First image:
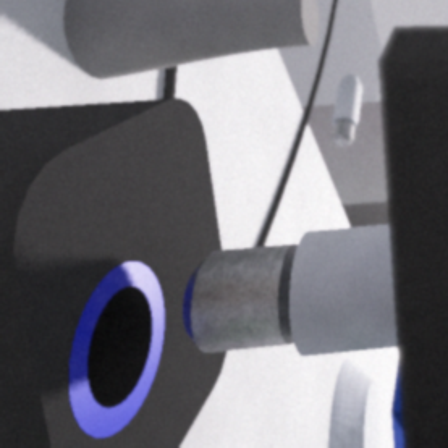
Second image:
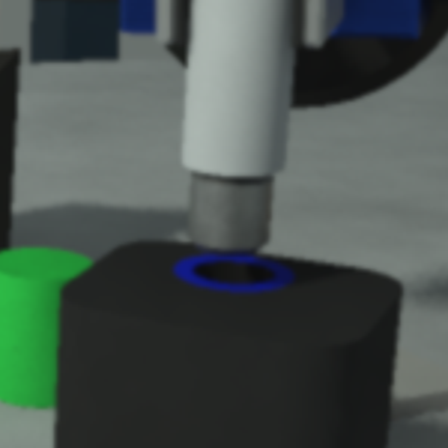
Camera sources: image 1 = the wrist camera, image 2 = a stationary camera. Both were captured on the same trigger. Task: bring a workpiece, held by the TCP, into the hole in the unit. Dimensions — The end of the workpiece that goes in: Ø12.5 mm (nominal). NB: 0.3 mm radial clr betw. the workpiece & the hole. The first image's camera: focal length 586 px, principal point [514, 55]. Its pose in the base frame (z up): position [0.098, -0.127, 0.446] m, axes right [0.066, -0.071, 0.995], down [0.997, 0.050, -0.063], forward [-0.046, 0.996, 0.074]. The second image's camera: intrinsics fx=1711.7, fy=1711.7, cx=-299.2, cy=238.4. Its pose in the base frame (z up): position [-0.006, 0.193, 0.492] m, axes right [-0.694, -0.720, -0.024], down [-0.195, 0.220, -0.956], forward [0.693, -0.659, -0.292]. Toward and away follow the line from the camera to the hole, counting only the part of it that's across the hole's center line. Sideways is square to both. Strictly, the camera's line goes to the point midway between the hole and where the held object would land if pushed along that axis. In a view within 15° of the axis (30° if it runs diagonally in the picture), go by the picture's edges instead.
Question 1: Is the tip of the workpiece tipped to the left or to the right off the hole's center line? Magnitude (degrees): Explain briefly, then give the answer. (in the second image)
Tip at [227, 249]
30 mm back along its center line: [240, 63]
If it were straight, that would be at [240, 63]
The difference has a component of 0.0 px to the left
At about 6.8 px/mm, that's 0.0 / 6.8 = 0.0 mm
Its rear end leans asin(0.0 / 30) = 0° that way
Answer: 0 degrees

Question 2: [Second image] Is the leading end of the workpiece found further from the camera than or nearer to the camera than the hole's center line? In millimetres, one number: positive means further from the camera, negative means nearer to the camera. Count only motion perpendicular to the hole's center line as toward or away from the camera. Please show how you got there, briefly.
The second image: tip at [227, 249], hole at [233, 272]
The first image: tip at [199, 301], hole at [122, 344]
Let g be the gap along the axis, d the offset away from the second image's camera, and s the offset to the right in the second image
s ≈ -1.2 mm
In the second image it looks 3.7 mm out along the axis: 0.95 g + 0.3 d = 3.7
In the first image it looks -4.3 mm across the axis (down is positive): 0.76 d - 0.65 s = -4.3
Solving: g = 6.0 mm, d = -6.7 mm
Answer: -6.7
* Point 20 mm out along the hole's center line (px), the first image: [293, 328]
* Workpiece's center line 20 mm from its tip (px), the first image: [353, 287]
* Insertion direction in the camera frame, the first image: [-1.00, 0.06, -0.07]
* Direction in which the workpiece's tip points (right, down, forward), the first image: [-1.00, 0.06, -0.07]
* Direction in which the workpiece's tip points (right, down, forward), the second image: [0.02, 0.96, 0.29]
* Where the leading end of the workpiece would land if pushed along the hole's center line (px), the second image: [224, 284]
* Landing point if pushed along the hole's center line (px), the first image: [151, 305]
